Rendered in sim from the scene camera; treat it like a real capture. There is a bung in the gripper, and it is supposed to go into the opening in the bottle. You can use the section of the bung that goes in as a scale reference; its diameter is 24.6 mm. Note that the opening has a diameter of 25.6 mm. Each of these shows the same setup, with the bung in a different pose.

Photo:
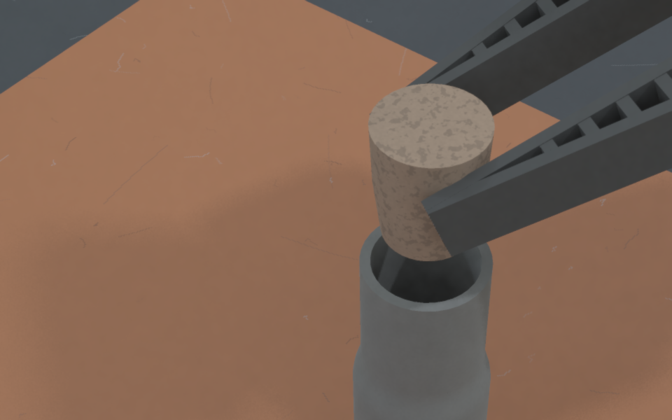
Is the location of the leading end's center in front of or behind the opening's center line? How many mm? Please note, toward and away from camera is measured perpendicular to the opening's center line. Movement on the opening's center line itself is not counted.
0.0 mm
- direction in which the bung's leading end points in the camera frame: [0.02, 0.70, 0.71]

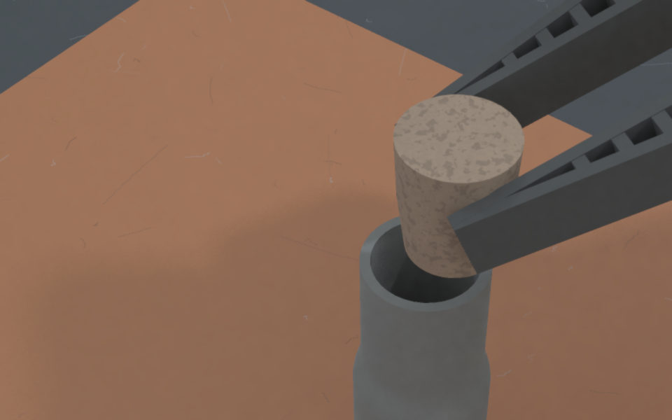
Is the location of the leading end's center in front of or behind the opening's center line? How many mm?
in front, 8.5 mm
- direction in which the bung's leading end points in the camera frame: [0.02, 0.70, 0.71]

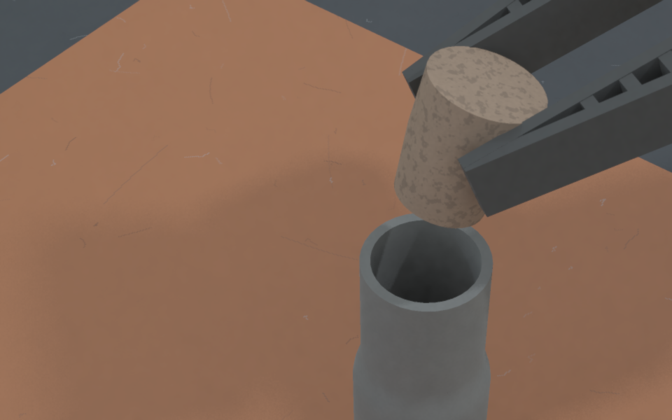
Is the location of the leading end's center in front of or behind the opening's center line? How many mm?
behind, 0.4 mm
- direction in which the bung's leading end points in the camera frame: [-0.27, 0.74, 0.61]

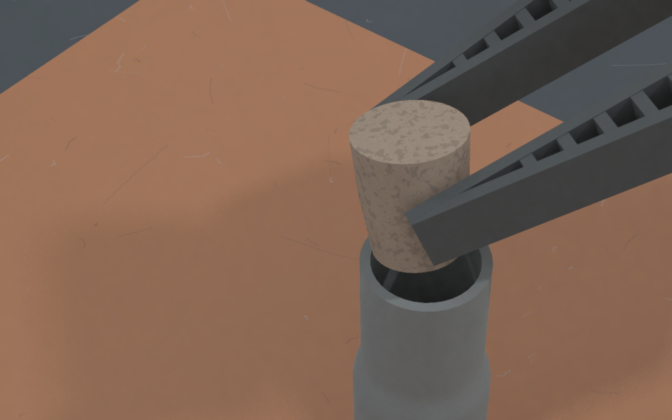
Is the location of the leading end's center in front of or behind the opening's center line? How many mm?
behind, 1.4 mm
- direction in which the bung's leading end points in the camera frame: [0.09, 0.82, 0.57]
